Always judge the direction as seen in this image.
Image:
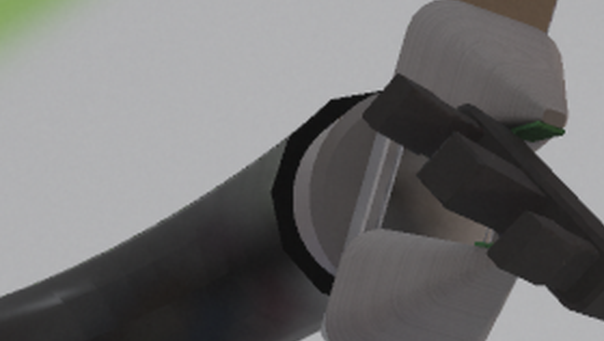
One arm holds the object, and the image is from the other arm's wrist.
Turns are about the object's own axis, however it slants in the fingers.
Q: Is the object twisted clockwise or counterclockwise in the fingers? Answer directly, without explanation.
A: Clockwise
